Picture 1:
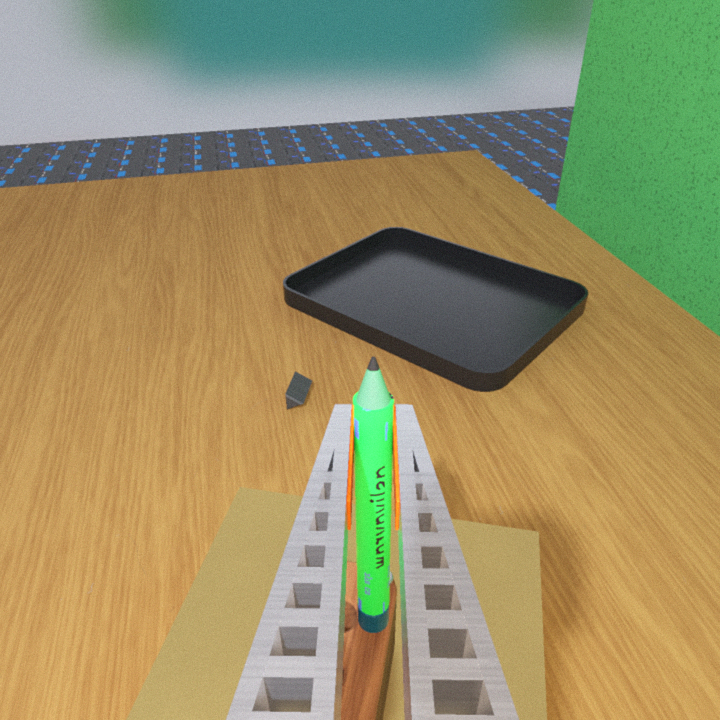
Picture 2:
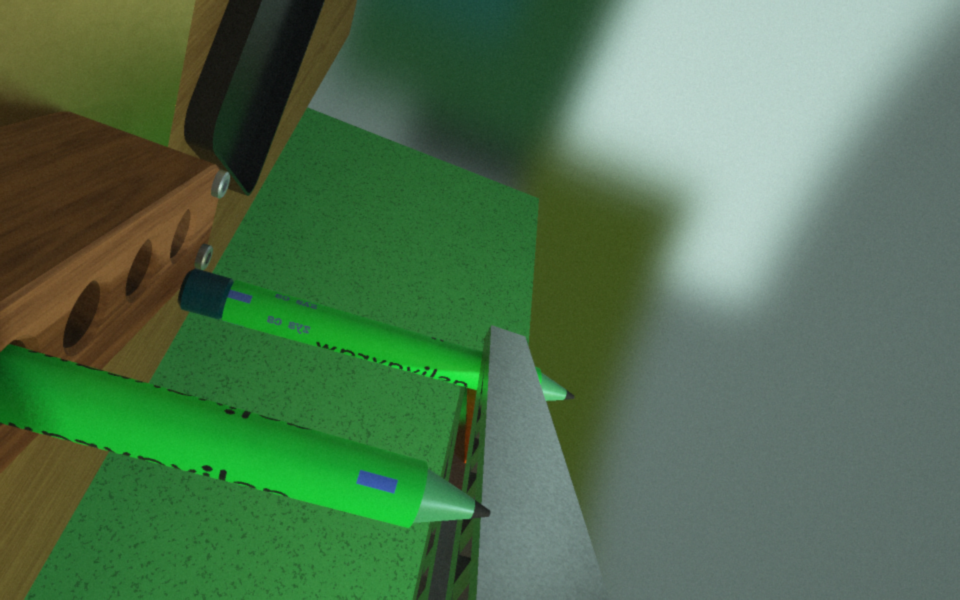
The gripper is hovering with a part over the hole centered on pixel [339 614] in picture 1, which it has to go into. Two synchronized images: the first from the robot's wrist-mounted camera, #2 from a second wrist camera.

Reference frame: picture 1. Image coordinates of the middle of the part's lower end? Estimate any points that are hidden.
(373, 620)
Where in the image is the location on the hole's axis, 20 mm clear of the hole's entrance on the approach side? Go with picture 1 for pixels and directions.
(337, 577)
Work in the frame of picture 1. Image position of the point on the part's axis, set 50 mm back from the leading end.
(373, 511)
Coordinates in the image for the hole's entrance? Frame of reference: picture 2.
(184, 234)
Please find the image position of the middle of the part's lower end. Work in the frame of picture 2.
(184, 287)
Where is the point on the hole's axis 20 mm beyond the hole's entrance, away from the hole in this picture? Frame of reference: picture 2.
(272, 264)
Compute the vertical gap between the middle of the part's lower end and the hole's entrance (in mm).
3 mm
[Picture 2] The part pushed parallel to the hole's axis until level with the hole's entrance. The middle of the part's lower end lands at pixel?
(170, 283)
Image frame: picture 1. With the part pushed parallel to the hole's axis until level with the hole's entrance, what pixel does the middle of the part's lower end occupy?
(373, 626)
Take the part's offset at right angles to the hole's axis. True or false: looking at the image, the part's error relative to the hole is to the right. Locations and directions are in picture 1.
True
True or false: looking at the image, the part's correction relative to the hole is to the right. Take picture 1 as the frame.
False
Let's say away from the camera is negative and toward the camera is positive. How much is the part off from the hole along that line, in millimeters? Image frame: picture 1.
+5 mm
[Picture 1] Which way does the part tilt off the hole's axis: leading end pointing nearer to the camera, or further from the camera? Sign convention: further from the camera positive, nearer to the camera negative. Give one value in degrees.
-3.0
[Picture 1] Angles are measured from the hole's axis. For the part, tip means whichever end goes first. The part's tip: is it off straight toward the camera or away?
Toward, by 3.0°.
